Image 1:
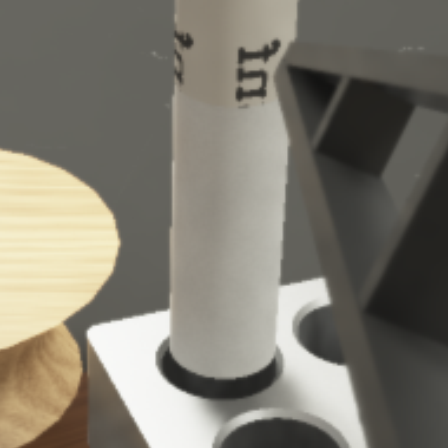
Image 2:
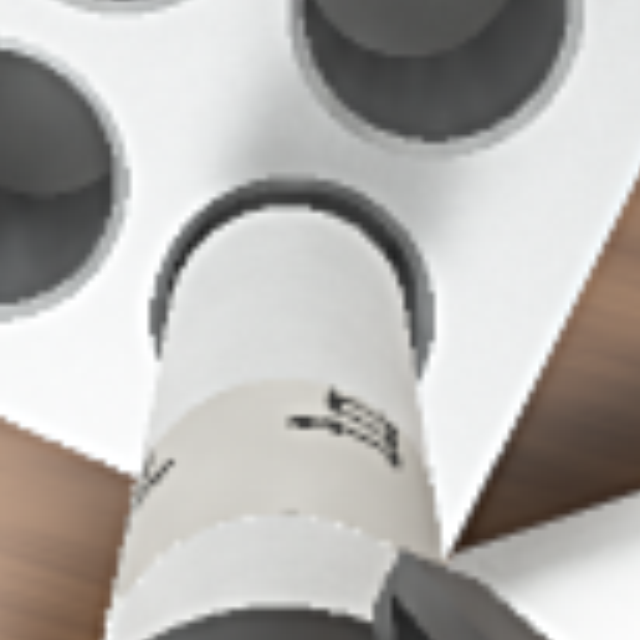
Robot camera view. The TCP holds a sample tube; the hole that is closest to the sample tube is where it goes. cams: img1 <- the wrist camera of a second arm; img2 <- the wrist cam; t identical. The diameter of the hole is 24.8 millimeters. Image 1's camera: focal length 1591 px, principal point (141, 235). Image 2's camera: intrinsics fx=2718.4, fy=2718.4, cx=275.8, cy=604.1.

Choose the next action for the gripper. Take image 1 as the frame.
It's lined up and straight, so slide it straight in.
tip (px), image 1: (222, 349)
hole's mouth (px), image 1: (219, 359)
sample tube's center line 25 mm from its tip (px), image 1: (226, 251)
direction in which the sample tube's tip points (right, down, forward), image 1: [0.00, 0.84, 0.54]
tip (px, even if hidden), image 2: (287, 322)
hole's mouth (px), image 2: (292, 318)
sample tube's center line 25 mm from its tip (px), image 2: (286, 390)
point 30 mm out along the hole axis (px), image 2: (292, 400)
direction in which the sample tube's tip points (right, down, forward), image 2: [0.01, -0.33, 0.94]
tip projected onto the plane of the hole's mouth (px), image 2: (287, 316)
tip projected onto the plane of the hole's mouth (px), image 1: (221, 359)
